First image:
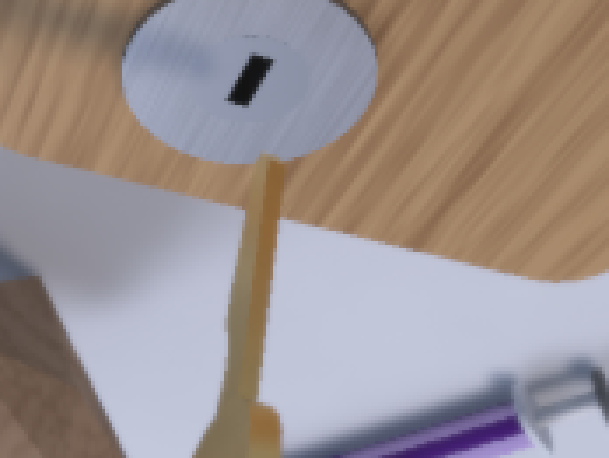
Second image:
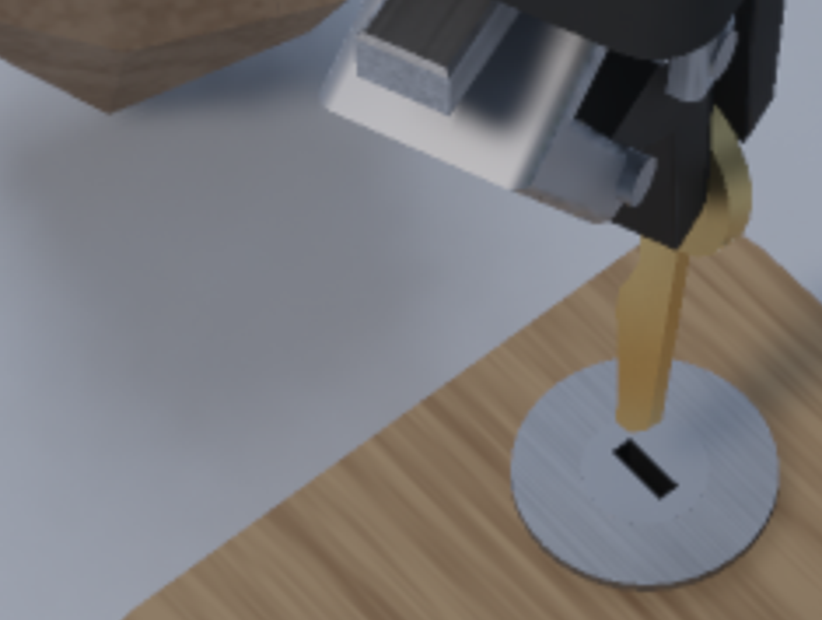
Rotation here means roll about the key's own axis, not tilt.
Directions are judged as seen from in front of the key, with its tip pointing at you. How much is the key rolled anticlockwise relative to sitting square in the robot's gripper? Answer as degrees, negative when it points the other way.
21
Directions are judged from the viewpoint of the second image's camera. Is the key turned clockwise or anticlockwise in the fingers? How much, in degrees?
Clockwise, 21 degrees
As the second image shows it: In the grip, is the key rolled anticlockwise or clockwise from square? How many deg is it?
Clockwise, 21 degrees
